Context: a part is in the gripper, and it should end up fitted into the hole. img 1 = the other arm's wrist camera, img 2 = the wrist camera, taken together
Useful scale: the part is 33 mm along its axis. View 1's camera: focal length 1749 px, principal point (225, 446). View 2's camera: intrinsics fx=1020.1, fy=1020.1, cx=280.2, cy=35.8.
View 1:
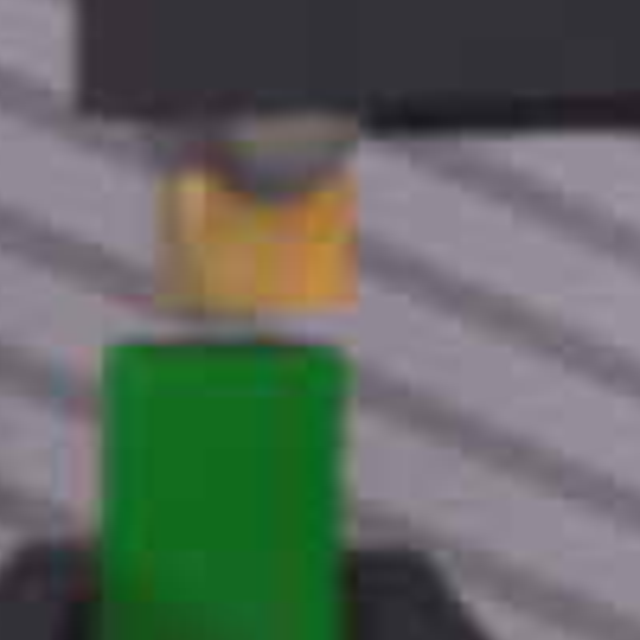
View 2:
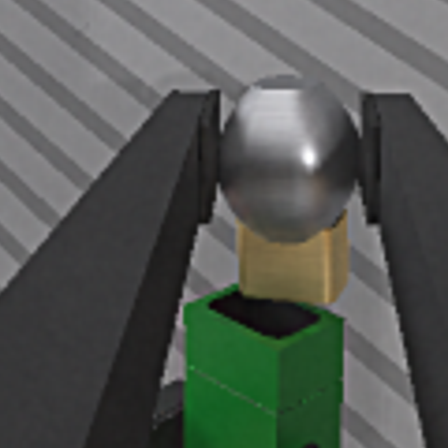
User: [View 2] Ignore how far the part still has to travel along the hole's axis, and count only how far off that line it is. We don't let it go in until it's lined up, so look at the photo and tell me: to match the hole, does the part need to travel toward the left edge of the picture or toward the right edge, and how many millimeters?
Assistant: Toward the left edge, 5.0 mm

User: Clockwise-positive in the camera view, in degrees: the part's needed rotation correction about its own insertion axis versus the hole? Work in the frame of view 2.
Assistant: 26°

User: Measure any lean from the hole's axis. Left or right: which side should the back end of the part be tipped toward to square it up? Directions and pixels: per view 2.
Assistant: Right

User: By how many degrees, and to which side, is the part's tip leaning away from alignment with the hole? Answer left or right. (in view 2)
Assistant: 3 degrees, right

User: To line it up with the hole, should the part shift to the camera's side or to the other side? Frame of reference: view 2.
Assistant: the camera's side

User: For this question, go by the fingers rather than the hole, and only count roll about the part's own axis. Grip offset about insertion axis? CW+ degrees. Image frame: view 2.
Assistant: +18°

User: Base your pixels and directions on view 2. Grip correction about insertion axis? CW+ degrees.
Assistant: -18°
